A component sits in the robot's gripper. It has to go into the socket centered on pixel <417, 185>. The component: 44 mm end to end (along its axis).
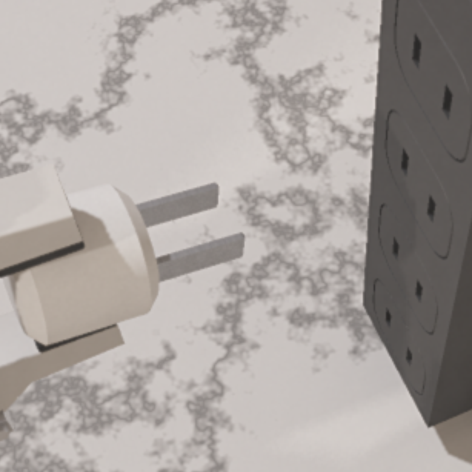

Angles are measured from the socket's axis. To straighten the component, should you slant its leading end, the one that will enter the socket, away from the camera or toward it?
toward
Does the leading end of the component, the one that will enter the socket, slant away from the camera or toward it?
away
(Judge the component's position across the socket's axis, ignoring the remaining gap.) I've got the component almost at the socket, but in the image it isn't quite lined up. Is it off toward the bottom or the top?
top
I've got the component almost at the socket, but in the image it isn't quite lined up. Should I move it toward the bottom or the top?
bottom
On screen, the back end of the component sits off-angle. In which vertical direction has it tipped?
Up
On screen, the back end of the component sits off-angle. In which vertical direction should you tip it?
Down
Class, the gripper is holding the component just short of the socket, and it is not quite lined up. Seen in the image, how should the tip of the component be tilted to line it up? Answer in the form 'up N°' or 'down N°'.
up 4°
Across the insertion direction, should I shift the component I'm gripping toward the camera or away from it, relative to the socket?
I should shift it away from the camera.
